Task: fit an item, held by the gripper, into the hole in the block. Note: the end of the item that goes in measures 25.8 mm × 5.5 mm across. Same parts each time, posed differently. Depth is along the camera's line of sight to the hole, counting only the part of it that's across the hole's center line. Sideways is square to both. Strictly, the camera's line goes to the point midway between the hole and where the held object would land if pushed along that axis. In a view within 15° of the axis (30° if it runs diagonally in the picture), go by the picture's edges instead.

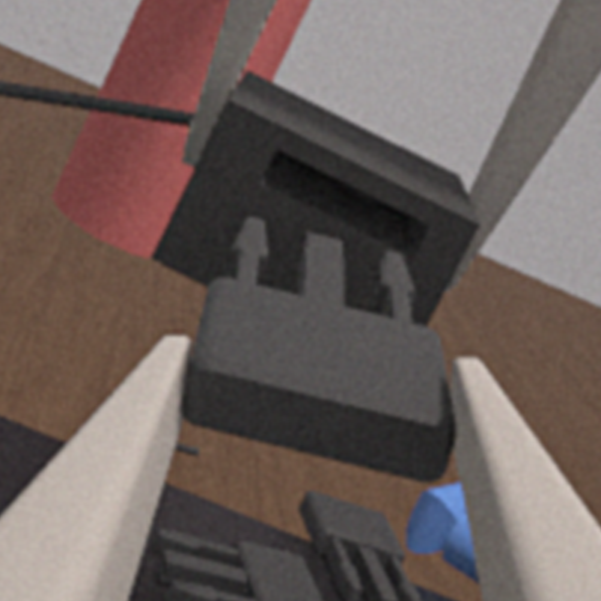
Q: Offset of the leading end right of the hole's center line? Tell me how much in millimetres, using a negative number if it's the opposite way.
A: -3.3
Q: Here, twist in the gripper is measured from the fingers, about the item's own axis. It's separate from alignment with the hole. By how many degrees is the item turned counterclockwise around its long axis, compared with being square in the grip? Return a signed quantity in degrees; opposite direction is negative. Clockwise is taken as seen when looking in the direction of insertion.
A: -11
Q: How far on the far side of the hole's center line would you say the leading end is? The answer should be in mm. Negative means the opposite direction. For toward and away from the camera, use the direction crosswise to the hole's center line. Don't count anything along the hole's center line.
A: 4.9
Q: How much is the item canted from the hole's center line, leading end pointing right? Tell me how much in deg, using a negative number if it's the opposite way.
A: -1
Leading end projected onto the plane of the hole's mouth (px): [321, 233]

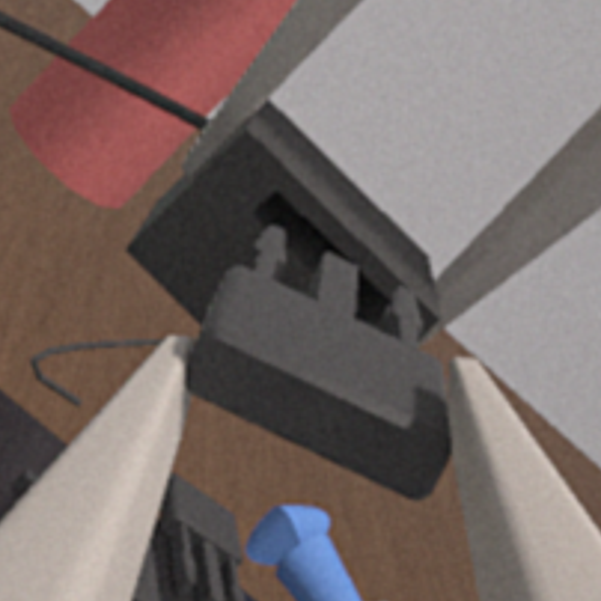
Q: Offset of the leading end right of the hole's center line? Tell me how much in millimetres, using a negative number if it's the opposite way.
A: 1.9
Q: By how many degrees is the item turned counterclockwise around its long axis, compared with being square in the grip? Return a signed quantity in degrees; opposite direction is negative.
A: -21
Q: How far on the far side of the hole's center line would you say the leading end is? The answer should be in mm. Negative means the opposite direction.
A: -2.3
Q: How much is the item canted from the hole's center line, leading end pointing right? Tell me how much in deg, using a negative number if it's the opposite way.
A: 1
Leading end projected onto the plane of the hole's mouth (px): [335, 247]

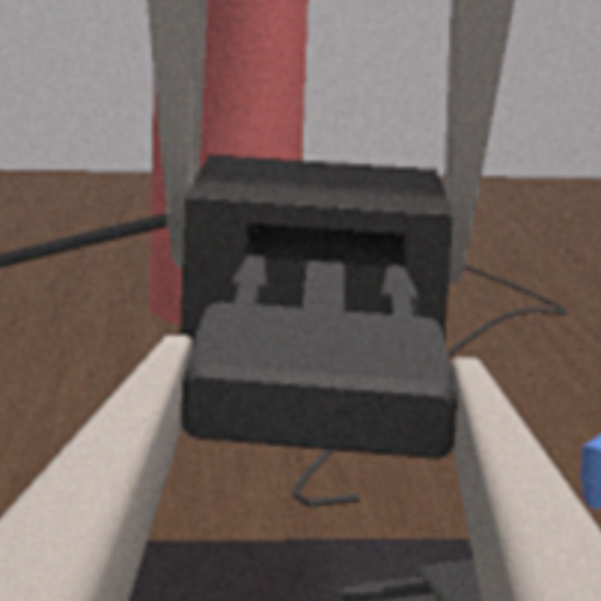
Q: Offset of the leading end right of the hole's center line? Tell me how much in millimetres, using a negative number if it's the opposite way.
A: 0.0
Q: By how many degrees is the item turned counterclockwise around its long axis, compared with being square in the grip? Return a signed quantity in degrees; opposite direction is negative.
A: 0
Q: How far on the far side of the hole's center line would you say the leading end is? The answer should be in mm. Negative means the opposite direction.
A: 0.0
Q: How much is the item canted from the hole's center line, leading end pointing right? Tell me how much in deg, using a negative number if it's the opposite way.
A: 0
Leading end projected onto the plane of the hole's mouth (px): [326, 247]

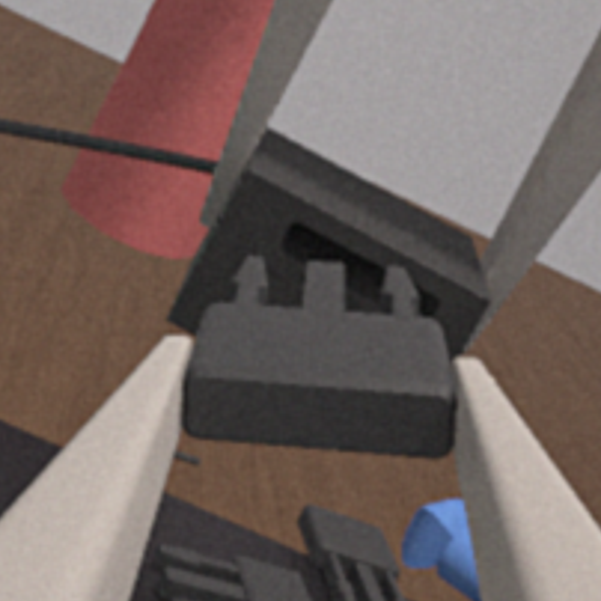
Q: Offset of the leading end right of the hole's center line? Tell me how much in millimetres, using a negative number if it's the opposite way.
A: -5.1
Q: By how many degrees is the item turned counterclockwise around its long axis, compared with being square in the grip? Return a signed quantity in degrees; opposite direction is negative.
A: 0
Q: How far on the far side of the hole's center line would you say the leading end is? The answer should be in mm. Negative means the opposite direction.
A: -3.1
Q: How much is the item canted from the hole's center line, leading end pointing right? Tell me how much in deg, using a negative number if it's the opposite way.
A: -1
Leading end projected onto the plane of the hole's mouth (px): [326, 254]

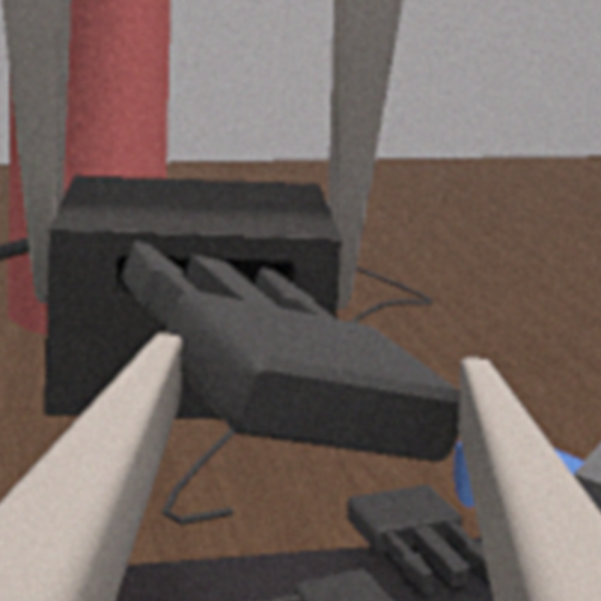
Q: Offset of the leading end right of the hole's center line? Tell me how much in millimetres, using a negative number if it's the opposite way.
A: -0.7
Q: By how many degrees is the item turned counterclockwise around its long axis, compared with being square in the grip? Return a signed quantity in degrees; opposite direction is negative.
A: -17
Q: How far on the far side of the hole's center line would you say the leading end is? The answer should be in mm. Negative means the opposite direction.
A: -1.9
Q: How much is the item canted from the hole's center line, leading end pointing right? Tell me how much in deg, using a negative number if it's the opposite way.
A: -22
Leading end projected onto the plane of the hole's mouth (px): [201, 265]

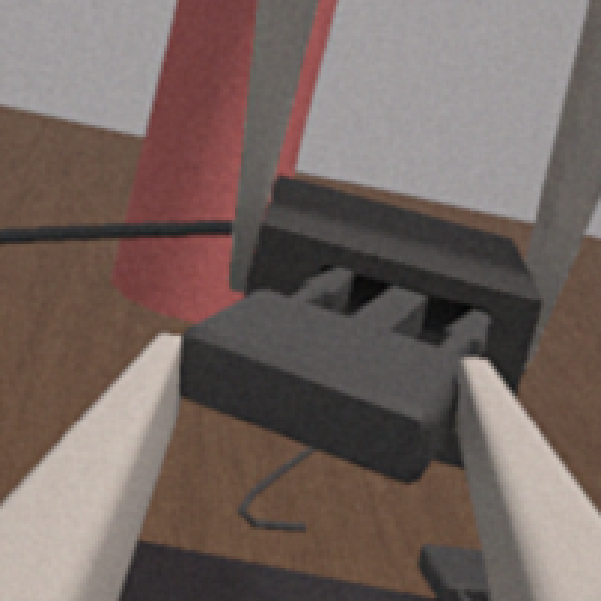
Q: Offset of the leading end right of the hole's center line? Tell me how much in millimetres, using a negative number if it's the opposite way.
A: 0.8
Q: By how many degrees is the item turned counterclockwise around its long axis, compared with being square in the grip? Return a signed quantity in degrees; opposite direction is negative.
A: -9
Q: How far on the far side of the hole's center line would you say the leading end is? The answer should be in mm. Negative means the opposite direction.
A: -1.8
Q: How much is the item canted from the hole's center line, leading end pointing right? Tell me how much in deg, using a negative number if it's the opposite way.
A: 17
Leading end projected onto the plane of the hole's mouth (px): [405, 294]

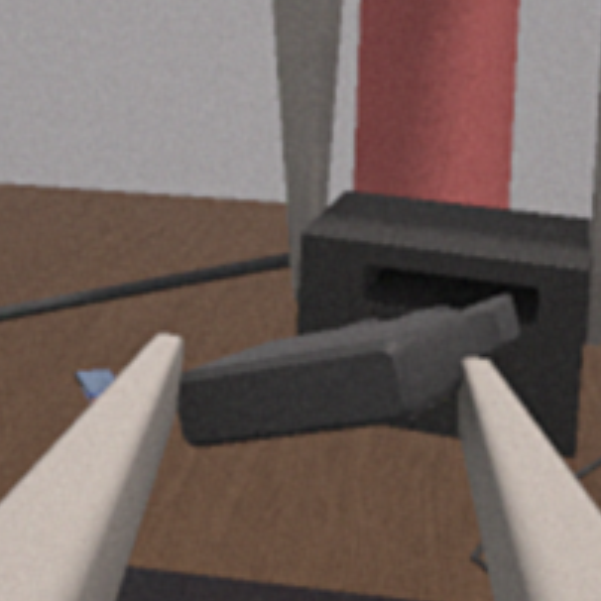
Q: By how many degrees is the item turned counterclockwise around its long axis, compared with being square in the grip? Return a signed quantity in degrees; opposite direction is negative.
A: 18
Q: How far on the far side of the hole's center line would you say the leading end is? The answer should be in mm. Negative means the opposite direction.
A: 1.8
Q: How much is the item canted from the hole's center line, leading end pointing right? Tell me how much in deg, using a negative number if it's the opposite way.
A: 16
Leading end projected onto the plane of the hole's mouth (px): [447, 307]

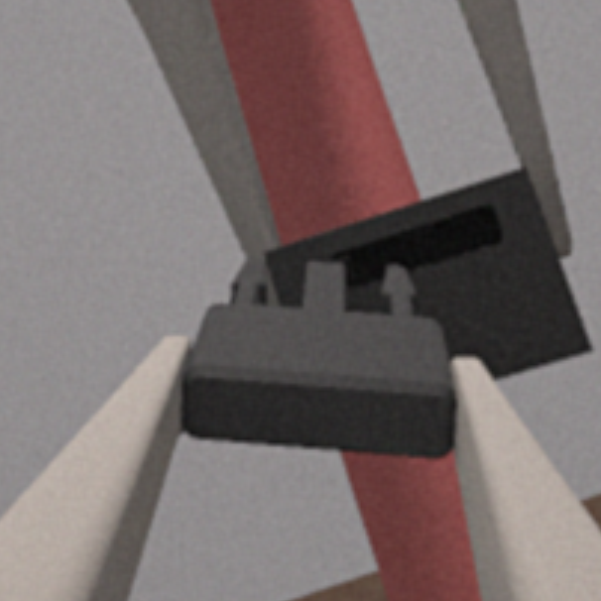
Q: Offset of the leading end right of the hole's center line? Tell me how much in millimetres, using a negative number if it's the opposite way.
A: -12.8
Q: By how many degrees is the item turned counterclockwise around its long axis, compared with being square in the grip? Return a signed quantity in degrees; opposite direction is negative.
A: 0
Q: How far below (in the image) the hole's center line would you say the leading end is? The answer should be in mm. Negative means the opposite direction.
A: 4.5
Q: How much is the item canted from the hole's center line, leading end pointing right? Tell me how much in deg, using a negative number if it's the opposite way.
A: -7
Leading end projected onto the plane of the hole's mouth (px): [334, 277]
